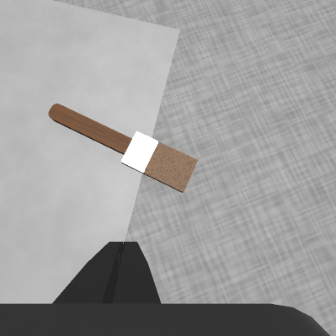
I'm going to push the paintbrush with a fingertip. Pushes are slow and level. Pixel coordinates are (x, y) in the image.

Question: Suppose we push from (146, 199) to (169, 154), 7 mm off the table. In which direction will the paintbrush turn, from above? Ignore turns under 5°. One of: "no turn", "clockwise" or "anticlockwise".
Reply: anticlockwise
